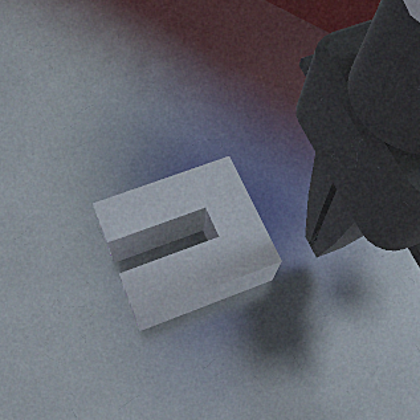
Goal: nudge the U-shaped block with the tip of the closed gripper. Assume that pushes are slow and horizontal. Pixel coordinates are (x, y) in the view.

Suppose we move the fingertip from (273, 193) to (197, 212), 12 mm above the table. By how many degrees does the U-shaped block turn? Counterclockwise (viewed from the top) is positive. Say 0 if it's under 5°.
10
